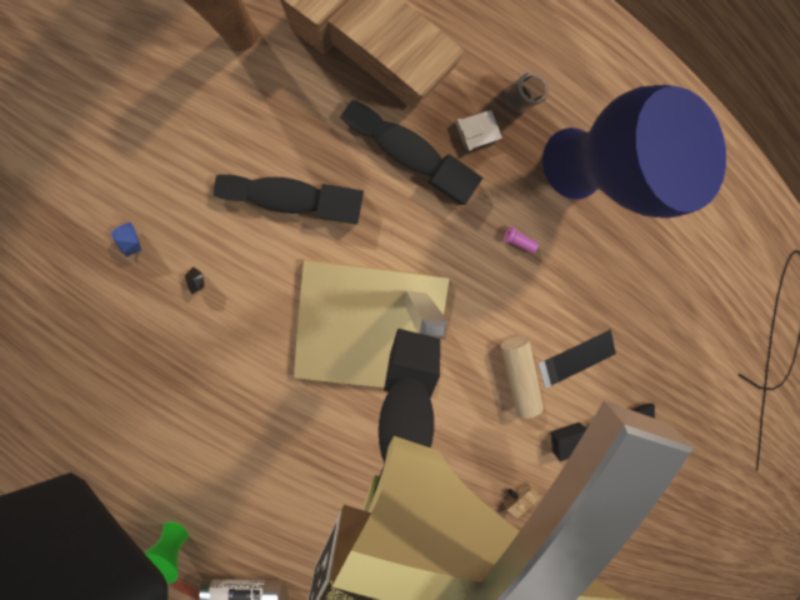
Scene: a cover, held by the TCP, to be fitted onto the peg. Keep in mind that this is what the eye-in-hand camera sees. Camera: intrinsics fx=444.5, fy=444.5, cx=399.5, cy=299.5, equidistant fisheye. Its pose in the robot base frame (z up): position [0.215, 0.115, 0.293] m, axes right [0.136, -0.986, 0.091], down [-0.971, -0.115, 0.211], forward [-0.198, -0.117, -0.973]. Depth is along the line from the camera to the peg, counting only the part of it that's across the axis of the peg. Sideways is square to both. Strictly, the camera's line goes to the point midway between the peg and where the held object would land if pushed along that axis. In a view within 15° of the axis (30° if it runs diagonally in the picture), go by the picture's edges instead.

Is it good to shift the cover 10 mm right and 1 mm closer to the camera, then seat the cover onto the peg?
Not yet. Tilt the cover's back end 17.8 degrees right and 14.0 degrees closer to the camera, pivoting on its leading end. Roll it 6.0 degrees counterclockwise, as seen from its back end. Then make that move, and slide it straight on.

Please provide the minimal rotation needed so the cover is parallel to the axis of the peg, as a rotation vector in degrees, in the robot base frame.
[7, 21, 0]

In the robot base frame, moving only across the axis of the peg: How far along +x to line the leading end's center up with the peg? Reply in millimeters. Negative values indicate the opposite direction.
7

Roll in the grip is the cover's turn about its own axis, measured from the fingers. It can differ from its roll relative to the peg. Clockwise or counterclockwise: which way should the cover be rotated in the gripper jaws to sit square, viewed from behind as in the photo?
Clockwise

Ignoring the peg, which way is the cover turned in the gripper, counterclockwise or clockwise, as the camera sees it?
It's turned counterclockwise in the gripper.

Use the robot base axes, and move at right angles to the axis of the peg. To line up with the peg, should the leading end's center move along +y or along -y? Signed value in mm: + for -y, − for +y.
8

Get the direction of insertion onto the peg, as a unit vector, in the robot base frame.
[0.00, 0.00, -1.00]

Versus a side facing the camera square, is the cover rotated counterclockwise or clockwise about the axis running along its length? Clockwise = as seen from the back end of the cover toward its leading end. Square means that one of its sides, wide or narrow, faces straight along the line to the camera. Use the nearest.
Clockwise

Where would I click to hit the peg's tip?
(434,330)

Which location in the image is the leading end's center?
(415,346)

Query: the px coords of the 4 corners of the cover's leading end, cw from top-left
(397,327), (441,338), (431,364), (389,354)

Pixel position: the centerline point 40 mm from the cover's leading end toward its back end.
(407,418)

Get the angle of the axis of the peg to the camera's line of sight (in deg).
18.8 degrees

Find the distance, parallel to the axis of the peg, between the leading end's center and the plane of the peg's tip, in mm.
3 mm

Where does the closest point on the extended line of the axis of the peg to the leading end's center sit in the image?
(436,332)

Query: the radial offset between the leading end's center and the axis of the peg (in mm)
10 mm
